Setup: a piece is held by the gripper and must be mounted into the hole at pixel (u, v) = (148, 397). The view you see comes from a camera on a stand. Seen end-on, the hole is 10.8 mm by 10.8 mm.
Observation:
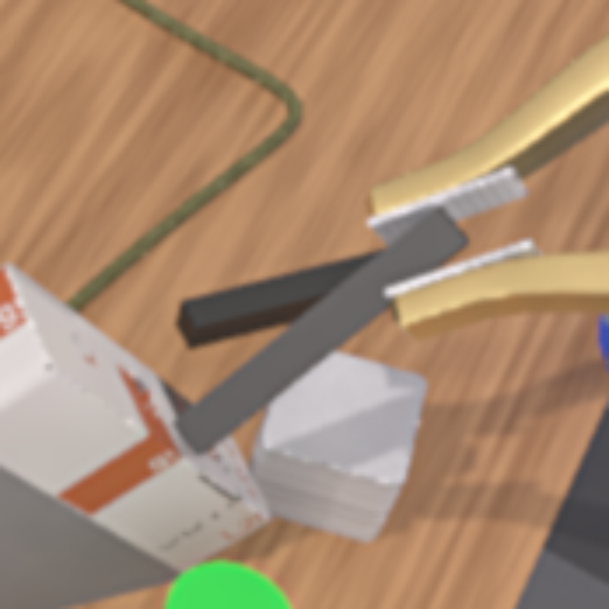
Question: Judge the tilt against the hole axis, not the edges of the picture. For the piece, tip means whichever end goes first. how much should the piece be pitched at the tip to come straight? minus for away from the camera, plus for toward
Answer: -4.4°
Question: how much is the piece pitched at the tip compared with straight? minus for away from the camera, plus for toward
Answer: +4.4°
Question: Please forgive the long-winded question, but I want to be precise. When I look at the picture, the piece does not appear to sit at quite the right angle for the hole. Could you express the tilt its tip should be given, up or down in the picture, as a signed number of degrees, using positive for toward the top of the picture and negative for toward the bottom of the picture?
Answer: +6.2°
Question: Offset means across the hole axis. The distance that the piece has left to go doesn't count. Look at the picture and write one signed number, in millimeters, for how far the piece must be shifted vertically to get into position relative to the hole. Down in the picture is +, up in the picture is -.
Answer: -13.4 mm
